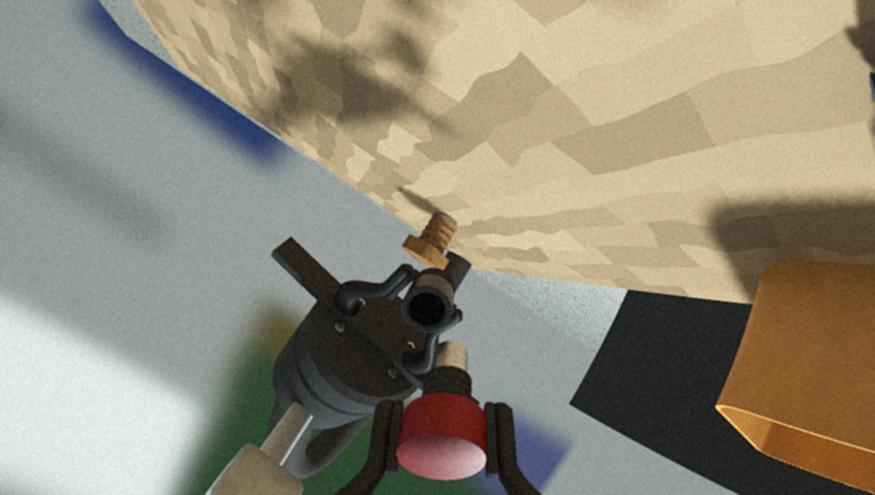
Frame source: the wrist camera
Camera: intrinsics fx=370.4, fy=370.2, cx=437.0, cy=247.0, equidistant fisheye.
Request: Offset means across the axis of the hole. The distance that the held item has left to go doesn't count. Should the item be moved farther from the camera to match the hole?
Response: No
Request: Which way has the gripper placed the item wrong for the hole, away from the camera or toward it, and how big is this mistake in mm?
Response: Away from the camera, 5.7 mm.
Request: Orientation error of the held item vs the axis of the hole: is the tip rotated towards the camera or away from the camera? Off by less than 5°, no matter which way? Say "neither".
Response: towards
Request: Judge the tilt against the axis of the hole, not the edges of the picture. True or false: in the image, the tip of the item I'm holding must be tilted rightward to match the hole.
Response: True
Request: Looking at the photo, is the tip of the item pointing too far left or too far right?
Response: It's pointing too far left.
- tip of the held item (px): (450, 353)
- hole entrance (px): (426, 310)
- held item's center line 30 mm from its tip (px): (443, 430)
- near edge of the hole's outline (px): (429, 293)
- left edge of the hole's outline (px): (408, 306)
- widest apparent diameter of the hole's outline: 36 px
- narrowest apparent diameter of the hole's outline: 33 px
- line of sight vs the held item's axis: 42°
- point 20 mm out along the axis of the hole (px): (417, 335)
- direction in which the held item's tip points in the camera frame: [0.08, -0.44, 0.90]
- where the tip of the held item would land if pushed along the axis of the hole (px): (453, 331)
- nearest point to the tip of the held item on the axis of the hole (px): (419, 329)
